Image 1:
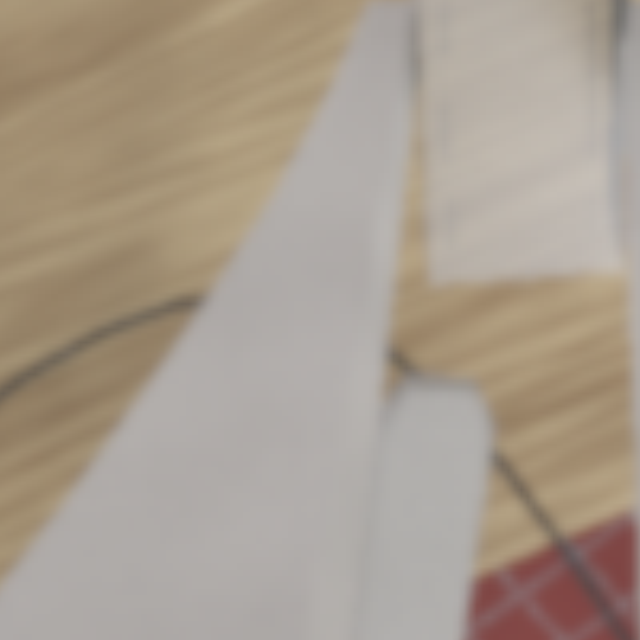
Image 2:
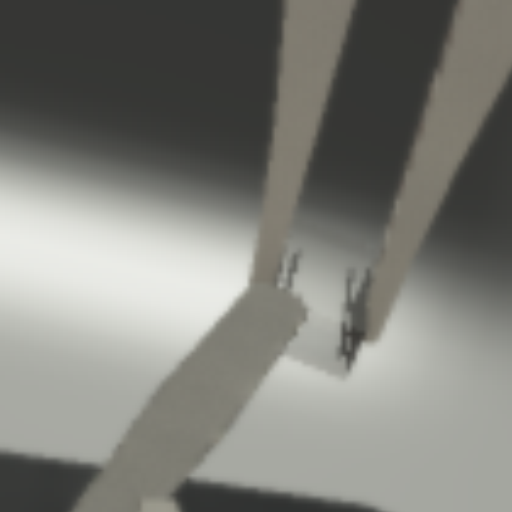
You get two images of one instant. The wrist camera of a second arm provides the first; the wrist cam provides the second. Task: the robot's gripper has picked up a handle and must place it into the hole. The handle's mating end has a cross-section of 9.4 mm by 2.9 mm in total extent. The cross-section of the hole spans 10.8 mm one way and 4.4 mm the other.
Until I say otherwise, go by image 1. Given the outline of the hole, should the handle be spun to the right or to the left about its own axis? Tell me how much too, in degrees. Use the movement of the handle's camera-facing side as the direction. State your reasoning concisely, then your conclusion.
Across its leading end, its midline runs from [401, 381] to [476, 384]
Matched to the hole, that would run from [401, 382] to [476, 384]
So it's rolled about 1° to the left
=> 1° right
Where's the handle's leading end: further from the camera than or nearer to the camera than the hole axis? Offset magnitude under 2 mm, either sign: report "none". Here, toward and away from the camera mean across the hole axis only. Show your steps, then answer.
Image 1: leading end at [439, 383], hole at [521, 245]
Image 2: leading end at [282, 295], hole at [310, 339]
Let g be the gap along the axis, d the offset away from image 1's camera, and s the offset to the right in image 1
s ≈ -6.4 mm
In image 1 it looks 10.1 mm out along the axis: 0.79 g - 0.61 d - 0.02 s = 10.1
In image 2 it looks -5.5 mm out along the axis: 0.34 g + 0.92 d + 0.18 s = -5.5
Solving: g = 7.0 mm, d = -7.3 mm
=> Nearer
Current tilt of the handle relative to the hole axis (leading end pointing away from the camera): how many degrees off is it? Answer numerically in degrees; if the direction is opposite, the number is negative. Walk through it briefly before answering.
Leading end at [439, 383]
20 mm back along its center line: [412, 580]
If it were straight, that would be at [446, 574]
The difference has a component of 6.5 px nearer to the camera
At about 9.43 px/mm, that's 6.5 / 9.43 = 0.7 mm
Its back end leans asin(0.7 / 20) = 2° that way, so its leading end points further from the camera
=> 2
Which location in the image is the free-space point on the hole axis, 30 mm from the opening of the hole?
[523, 531]
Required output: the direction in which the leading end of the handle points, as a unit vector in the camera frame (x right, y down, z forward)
[0.14, -0.86, -0.50]
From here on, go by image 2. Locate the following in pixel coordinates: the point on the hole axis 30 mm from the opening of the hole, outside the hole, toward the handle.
[298, 416]
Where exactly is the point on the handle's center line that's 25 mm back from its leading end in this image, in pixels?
[246, 341]
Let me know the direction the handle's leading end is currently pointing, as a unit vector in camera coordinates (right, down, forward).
[0.32, -0.39, 0.86]
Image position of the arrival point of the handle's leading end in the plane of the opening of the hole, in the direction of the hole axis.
[285, 280]
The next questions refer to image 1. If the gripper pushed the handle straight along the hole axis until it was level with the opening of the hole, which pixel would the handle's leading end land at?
[436, 309]
